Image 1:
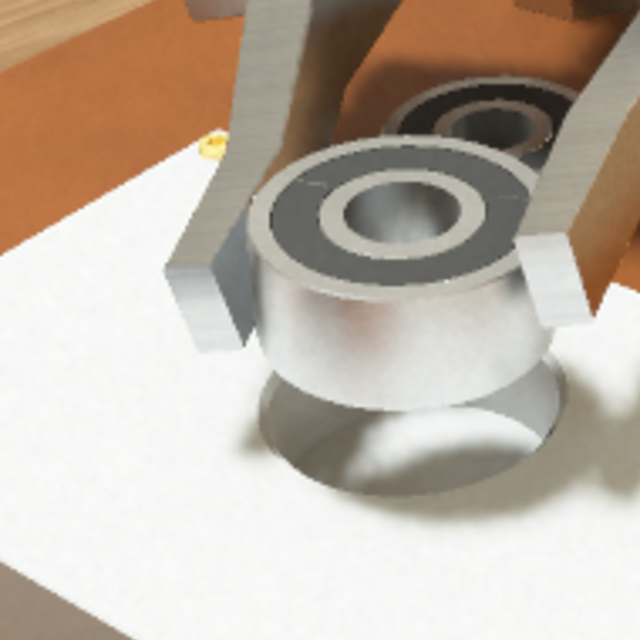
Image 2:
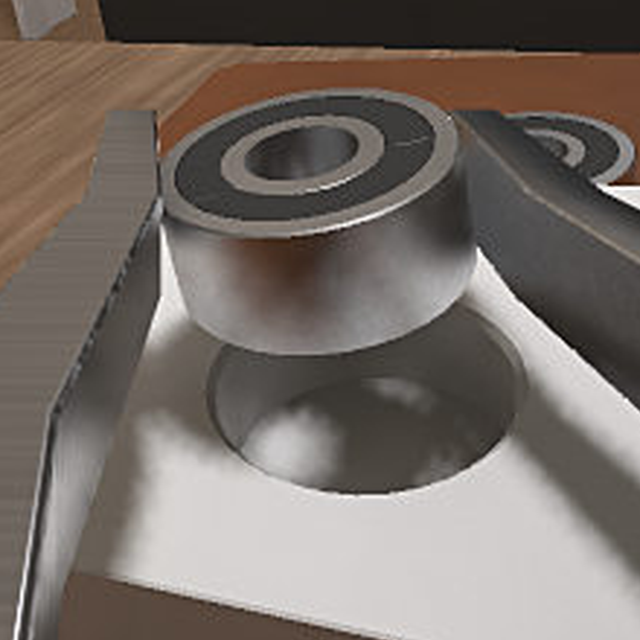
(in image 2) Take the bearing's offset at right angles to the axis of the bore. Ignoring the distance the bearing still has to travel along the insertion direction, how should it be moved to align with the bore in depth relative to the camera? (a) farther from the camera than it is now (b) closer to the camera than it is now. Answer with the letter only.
b
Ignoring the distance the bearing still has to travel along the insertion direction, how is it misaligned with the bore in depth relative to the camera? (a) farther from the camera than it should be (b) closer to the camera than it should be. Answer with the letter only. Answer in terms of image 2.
a
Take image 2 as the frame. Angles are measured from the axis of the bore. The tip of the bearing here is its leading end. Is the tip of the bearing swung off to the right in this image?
Yes.
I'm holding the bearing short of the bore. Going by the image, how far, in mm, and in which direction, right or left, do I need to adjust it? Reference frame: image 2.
2 mm, right
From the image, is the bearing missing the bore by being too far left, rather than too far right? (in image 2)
Yes
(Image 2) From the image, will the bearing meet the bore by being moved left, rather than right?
No
